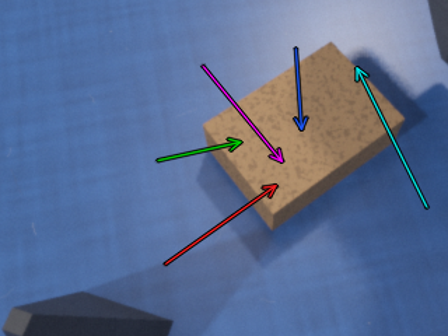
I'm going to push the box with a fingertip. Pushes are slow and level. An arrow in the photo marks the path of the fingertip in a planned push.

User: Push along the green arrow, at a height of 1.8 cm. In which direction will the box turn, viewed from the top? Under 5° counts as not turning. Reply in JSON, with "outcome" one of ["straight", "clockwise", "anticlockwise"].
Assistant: {"outcome": "straight"}
